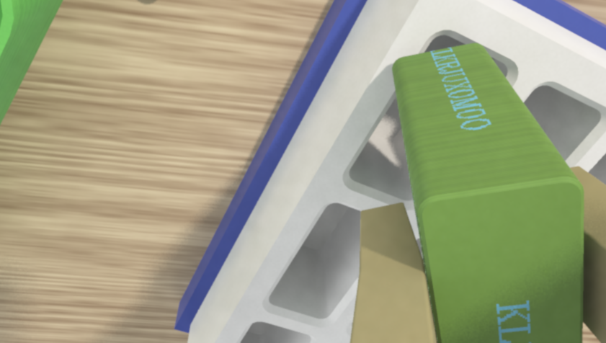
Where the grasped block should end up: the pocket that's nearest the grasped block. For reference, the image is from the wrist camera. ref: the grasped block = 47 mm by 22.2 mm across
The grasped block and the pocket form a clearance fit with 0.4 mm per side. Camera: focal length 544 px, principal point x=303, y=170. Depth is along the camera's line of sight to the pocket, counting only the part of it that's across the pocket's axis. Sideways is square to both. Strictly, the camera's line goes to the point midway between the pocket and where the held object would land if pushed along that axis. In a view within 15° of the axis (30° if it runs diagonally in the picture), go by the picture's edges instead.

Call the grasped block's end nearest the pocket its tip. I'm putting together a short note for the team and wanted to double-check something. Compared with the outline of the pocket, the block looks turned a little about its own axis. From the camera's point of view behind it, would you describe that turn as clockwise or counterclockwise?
Counterclockwise
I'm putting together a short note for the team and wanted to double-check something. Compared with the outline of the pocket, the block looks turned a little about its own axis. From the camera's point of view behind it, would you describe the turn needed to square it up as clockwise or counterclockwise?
Clockwise
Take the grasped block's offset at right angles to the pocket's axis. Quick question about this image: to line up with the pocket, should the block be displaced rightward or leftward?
It should be displaced leftward.
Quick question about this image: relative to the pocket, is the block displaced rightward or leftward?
It's displaced rightward.
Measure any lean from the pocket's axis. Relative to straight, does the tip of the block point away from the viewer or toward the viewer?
away
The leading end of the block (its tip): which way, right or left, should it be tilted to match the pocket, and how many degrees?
Left, 4°
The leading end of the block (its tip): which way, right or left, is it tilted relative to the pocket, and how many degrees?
Right, 4°
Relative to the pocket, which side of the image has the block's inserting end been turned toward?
Right
